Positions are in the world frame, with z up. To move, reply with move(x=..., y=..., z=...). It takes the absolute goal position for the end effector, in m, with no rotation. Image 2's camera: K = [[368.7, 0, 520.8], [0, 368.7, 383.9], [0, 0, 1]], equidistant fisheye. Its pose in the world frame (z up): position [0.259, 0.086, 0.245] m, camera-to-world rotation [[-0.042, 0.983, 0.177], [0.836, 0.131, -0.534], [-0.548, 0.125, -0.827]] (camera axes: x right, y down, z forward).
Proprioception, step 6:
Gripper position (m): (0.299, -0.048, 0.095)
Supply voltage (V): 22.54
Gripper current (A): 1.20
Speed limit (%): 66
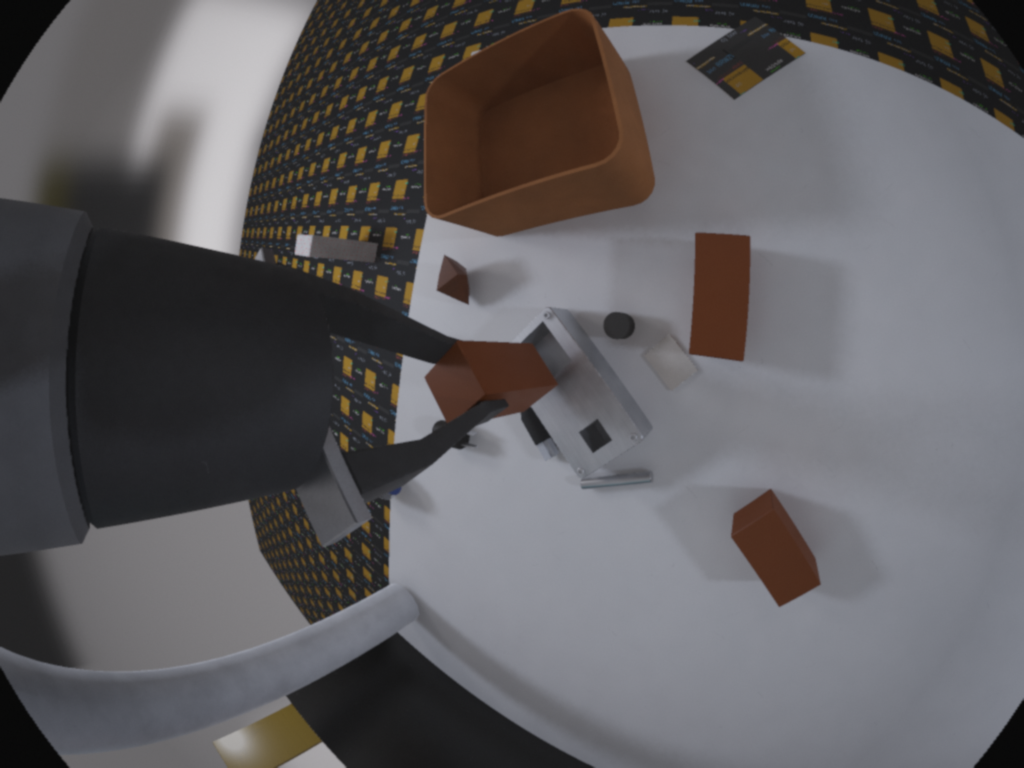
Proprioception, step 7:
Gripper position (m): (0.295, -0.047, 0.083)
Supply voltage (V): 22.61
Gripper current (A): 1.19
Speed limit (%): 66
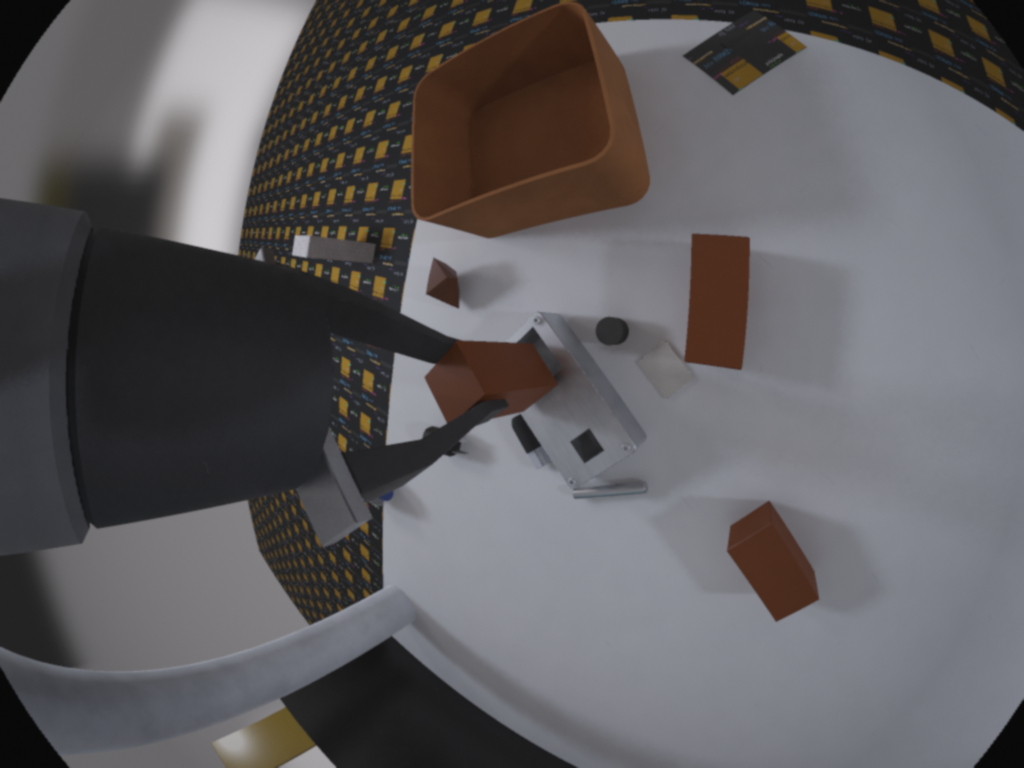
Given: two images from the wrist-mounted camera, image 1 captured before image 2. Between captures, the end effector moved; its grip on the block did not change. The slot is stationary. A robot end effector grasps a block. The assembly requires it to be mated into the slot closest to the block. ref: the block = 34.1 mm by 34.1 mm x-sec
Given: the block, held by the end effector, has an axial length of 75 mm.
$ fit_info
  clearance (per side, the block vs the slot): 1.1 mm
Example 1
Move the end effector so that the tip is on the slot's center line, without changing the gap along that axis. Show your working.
Now at (0.295, -0.047, 0.083)
Move by (-0.010, -0.002, 0.000)
x: 0.295 - 0.010 = 0.285
y: -0.047 - 0.002 = -0.049
z: 0.083 + 0.000 = 0.083
Final answer: move(x=0.285, y=-0.049, z=0.083)
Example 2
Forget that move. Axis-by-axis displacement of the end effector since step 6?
(-0.004, 0.001, -0.012)
